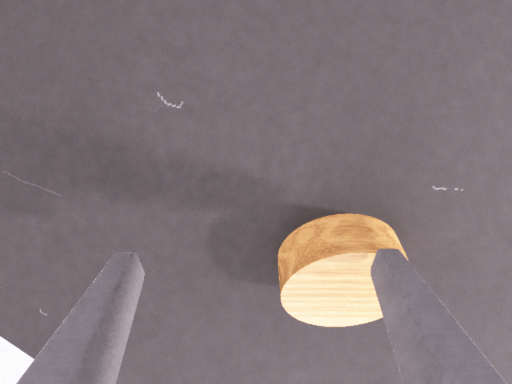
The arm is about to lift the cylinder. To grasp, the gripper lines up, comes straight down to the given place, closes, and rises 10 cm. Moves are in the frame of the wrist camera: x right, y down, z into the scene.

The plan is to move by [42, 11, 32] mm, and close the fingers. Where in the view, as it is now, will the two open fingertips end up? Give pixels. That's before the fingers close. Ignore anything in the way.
[255, 270] and [437, 268]

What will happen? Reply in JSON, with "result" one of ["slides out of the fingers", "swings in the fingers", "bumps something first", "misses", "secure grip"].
{"result": "secure grip"}
